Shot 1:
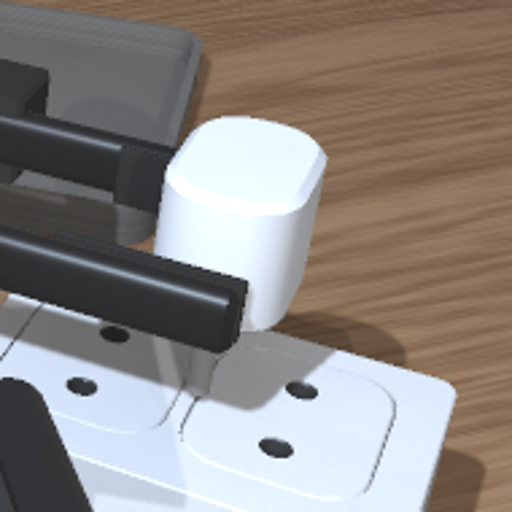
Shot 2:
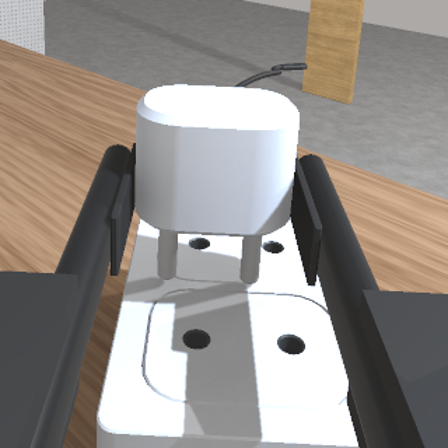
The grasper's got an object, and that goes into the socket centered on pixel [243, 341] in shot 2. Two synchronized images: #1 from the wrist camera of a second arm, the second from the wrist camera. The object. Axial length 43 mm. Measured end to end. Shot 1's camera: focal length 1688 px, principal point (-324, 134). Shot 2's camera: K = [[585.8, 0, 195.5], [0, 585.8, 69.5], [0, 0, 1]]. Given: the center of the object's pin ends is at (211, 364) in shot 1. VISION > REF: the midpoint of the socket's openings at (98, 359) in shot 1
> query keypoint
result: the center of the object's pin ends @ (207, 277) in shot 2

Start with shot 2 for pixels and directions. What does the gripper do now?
Move the object 8.6 mm right and 18.0 mm towards the camera. Then push it straight in.
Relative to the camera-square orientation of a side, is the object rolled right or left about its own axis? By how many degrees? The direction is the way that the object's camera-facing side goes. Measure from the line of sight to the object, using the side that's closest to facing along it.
2° right
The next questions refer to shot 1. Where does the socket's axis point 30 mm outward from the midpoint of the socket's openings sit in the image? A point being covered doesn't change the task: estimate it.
(118, 220)
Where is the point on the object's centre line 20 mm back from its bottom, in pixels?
(227, 272)
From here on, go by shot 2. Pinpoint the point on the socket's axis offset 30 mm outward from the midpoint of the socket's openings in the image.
(254, 207)
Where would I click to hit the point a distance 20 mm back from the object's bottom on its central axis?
(212, 199)
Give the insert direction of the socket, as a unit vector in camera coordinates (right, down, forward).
[-0.05, 0.96, 0.28]
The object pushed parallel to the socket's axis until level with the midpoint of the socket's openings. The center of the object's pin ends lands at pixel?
(207, 282)
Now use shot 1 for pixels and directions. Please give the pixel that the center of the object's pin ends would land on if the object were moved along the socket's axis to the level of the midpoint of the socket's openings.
(210, 370)
